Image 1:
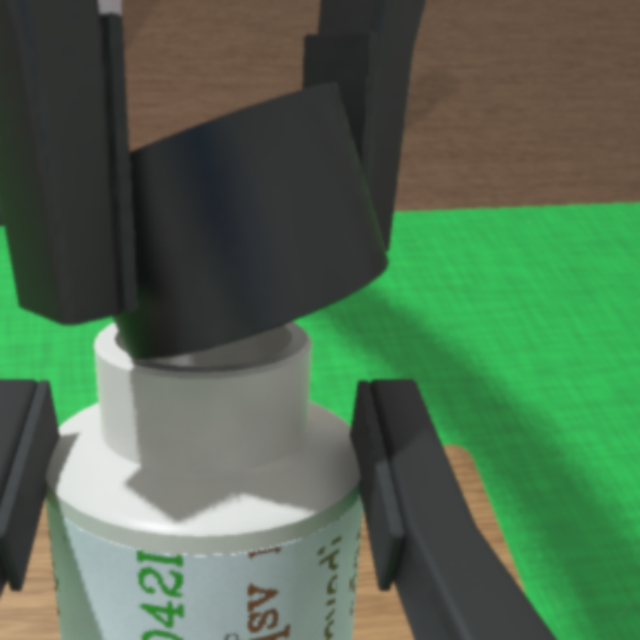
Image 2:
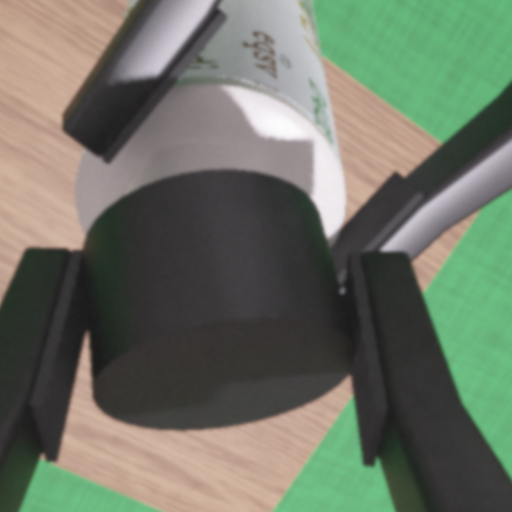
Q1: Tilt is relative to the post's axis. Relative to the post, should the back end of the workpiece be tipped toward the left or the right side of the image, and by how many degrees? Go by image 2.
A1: Toward the left side, 11 degrees

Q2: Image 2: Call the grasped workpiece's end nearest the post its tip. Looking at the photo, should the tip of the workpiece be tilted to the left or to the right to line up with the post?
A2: To the right.

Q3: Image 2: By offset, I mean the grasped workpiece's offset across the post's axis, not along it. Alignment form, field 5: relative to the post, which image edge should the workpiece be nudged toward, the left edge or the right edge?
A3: Right edge

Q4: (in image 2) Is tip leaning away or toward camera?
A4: toward

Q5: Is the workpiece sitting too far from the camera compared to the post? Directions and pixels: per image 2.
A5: No
